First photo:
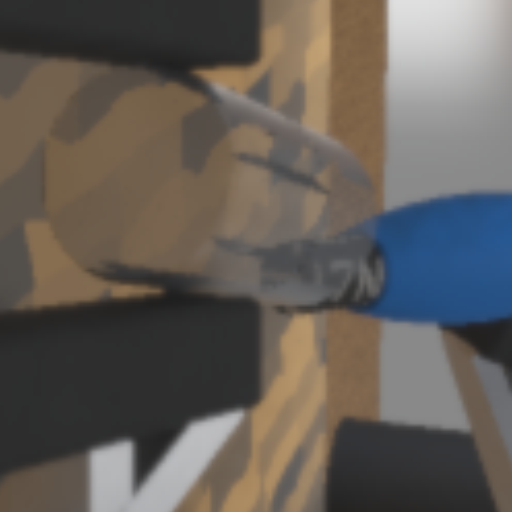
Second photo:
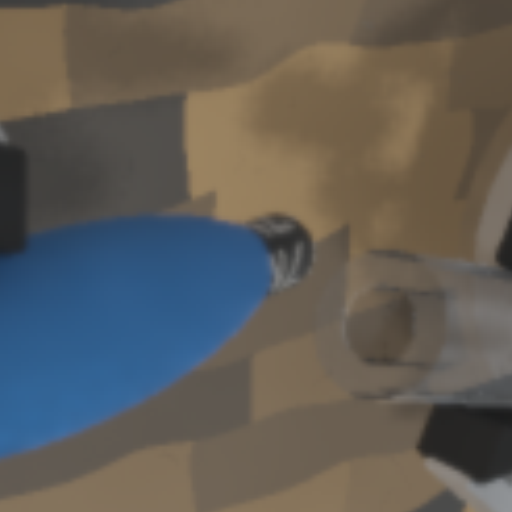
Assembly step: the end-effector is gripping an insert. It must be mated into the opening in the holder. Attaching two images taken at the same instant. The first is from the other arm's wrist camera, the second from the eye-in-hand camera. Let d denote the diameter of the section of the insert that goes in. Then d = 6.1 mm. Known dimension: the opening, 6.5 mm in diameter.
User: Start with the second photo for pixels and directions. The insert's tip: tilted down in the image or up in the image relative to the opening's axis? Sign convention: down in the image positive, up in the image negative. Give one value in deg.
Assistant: -13
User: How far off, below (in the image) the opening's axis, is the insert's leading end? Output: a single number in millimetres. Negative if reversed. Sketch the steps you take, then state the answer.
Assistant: Tip at x=279, y=250, opening at x=377, y=324
Gap along the axis ≈ 10.5 mm
Pushed straight in, it lands at x=356, y=262
Its miss has a component of 58.8 px up in the image
Scale that way ≈ 12.09 px/mm
Offset = 58.8 / 12.09 = 4.9 mm
Answer: -4.9
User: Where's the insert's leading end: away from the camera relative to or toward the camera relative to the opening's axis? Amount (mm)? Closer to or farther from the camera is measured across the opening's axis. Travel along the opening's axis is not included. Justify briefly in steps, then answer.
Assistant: The second photo: tip at x=279, y=250, opening at x=377, y=324
The first photo: tip at x=287, y=278, opening at x=292, y=218
Let g be the gap along the axis, d the offset away from the second photo's camera, and s the offset downward in the second photo
s ≈ -4.9 mm
In the second photo it looks 8.2 mm out along the axis: 0.55 g + 0.84 d + 0.03 s = 8.2
In the first photo it looks 1.0 mm out along the axis: 0.38 g - 0.92 d + 0.03 s = 1.0
Solving: g = 10.5 mm, d = 3.1 mm
Answer: away, 3.1 mm
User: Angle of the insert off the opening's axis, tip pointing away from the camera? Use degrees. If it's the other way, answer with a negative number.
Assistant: 14
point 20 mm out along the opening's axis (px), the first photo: x=378, y=244
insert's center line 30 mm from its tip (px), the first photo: x=483, y=256
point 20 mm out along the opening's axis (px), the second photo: x=222, y=308
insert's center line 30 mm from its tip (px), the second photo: x=74, y=325
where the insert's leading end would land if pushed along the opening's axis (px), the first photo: x=234, y=269
